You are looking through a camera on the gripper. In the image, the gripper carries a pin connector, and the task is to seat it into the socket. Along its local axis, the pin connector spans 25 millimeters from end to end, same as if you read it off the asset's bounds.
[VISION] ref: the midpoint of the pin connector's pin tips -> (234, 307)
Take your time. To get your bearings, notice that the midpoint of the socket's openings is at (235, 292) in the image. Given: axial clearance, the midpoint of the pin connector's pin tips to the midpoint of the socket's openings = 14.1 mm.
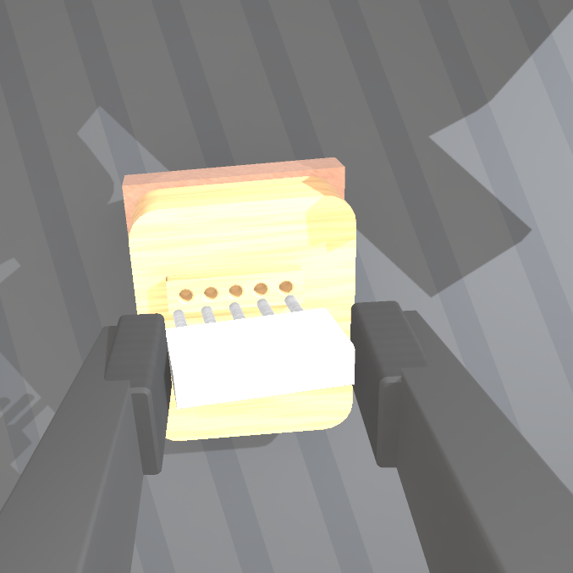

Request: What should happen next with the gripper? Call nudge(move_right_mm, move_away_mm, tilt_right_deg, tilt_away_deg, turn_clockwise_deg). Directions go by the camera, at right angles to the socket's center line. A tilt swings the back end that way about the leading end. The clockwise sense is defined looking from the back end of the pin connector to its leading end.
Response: nudge(0.9, 3.9, -5, 1, 1)

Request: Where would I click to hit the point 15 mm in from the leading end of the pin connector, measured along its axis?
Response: (251, 345)

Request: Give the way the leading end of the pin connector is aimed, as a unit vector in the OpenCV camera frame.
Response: [-0.10, -0.34, 0.93]

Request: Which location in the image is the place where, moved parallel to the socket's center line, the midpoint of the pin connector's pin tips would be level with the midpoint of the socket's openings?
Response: (227, 275)
